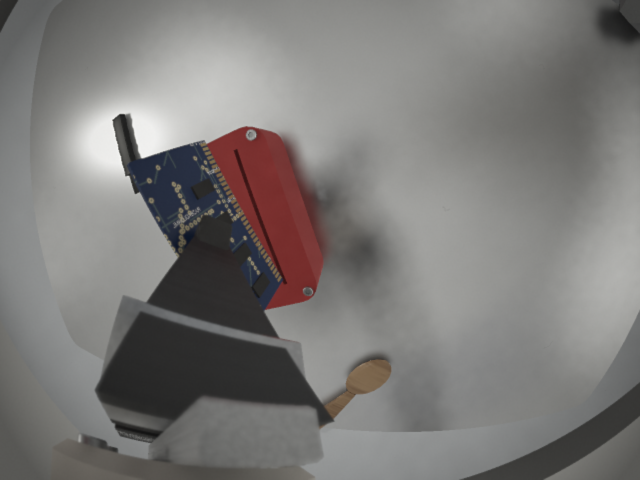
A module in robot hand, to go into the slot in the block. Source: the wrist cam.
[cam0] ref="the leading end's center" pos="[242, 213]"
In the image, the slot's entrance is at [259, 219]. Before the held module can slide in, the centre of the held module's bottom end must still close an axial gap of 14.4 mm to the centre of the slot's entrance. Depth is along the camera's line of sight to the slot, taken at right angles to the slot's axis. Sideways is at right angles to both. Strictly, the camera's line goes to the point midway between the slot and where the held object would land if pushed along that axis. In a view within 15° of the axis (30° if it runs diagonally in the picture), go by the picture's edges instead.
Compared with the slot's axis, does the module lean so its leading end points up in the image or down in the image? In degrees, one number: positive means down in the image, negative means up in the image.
-5
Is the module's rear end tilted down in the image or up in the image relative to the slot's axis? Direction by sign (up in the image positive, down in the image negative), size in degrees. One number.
-5
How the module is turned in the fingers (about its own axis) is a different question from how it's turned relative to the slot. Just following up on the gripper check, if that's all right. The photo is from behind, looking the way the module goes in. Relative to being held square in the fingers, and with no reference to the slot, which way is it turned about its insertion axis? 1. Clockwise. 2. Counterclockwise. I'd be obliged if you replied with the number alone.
1
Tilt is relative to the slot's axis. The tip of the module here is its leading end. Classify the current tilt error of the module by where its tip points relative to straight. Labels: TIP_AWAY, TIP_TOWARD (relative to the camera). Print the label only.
TIP_TOWARD
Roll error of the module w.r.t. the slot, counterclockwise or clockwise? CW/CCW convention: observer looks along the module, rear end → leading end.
counterclockwise
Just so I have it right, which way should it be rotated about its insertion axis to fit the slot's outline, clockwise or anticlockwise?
Clockwise
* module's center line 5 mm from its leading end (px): [236, 217]
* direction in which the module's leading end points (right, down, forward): [0.21, -0.46, 0.86]
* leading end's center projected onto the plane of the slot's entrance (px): [254, 206]
